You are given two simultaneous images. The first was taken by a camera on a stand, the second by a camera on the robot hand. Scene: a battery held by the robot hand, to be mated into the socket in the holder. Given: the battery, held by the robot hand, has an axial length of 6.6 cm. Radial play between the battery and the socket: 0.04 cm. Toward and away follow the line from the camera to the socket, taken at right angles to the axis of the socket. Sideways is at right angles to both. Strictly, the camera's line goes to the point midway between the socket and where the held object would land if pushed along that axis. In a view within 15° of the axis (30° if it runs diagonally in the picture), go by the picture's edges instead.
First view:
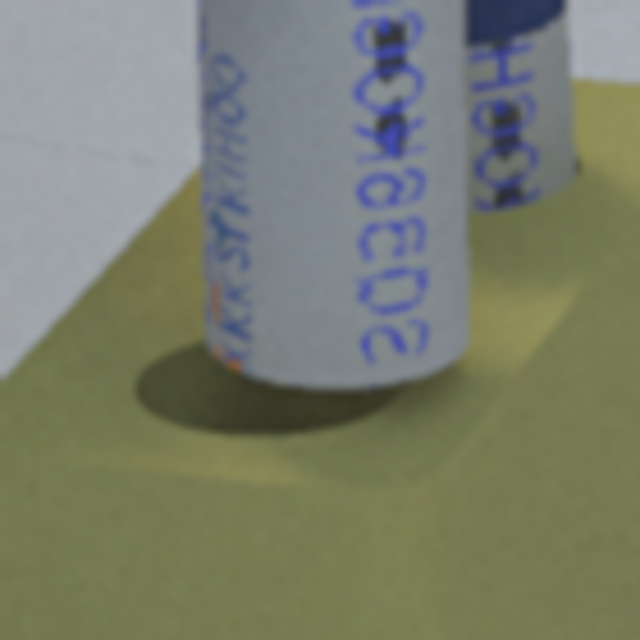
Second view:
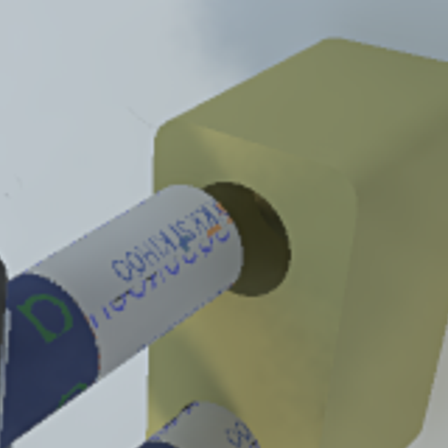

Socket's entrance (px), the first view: (270, 383)
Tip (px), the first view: (338, 342)
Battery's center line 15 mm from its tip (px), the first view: (333, 143)
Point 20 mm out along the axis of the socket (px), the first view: (253, 120)
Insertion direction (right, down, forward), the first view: [-0.04, 0.88, 0.47]
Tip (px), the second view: (194, 239)
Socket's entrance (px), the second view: (236, 240)
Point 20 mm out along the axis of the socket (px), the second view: (155, 295)
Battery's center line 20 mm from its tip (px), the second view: (108, 295)
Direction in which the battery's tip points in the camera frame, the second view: [0.70, -0.46, 0.54]
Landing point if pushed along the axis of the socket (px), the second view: (208, 230)
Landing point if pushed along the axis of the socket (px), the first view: (340, 389)
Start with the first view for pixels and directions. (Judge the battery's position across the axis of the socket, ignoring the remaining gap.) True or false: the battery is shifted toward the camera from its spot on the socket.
True
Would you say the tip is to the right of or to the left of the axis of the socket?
Right
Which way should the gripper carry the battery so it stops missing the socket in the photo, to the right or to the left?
It should carry it to the left.
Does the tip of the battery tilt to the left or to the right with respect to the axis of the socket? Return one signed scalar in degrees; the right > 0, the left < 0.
-1.9
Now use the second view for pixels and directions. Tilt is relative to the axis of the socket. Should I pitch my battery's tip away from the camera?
Yes.
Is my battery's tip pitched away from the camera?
No.
